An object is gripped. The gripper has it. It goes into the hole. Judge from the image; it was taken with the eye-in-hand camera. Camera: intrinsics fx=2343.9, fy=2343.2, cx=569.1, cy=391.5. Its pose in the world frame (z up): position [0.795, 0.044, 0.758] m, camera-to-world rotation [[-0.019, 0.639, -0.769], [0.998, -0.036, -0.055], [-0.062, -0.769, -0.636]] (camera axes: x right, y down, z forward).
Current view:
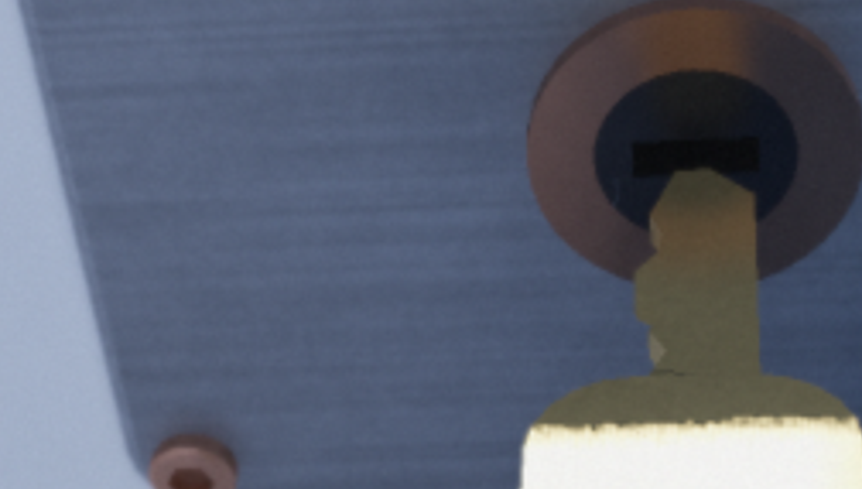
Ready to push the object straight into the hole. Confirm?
Yes. It's lined up and straight, so guide it straight in.

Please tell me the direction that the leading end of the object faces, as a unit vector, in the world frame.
[-1.00, 0.02, 0.00]

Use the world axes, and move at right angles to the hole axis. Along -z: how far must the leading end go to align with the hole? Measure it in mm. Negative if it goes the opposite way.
0.0

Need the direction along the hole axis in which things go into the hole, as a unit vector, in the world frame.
[-1.00, 0.00, 0.00]

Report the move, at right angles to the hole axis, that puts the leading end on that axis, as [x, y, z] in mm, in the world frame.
[0.0, 0.2, 0.0]
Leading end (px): (693, 183)
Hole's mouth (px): (695, 156)
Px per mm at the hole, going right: 14.8
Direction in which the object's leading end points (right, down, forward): [0.04, -0.64, 0.77]
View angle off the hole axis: 34 deg
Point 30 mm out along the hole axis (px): (707, 447)
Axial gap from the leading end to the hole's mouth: 3.2 mm
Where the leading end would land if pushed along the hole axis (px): (692, 157)
